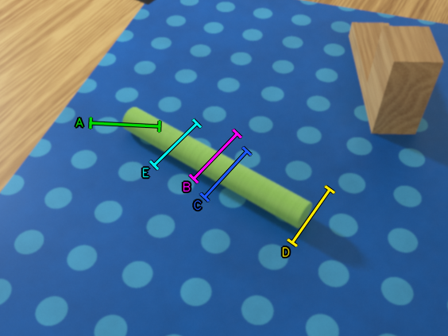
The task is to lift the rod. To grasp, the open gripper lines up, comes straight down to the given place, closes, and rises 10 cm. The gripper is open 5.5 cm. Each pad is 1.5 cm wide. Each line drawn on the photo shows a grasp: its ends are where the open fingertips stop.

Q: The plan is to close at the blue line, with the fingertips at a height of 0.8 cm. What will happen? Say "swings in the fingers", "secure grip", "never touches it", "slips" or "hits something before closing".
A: secure grip
